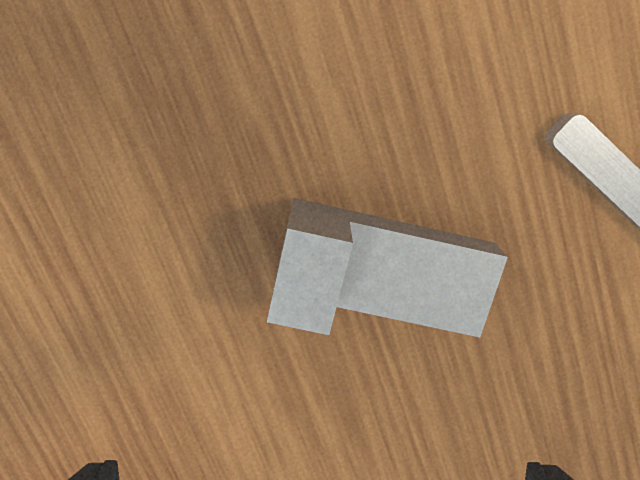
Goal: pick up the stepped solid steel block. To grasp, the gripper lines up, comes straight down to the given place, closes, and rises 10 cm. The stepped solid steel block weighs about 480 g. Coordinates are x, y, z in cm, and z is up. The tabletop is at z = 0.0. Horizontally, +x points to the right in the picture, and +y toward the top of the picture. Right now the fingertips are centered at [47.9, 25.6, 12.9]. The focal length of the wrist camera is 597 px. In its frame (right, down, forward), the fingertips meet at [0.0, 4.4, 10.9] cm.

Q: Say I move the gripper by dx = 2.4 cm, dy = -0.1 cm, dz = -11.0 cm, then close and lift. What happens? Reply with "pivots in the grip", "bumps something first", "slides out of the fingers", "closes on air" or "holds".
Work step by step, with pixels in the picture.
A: Open fingertips: [286, 270] and [492, 271]
Their height above the table: 1.9 cm
Way in: a finger hits the stepped solid steel block at [280, 304].
Answer: bumps something first

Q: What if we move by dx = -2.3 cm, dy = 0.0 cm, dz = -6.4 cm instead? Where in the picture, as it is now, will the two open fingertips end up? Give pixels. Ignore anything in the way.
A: [112, 324] and [370, 325]

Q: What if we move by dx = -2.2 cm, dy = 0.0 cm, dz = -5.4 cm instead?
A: [104, 340] and [378, 341]

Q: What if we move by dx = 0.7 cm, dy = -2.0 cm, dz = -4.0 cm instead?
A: [206, 438] and [494, 439]
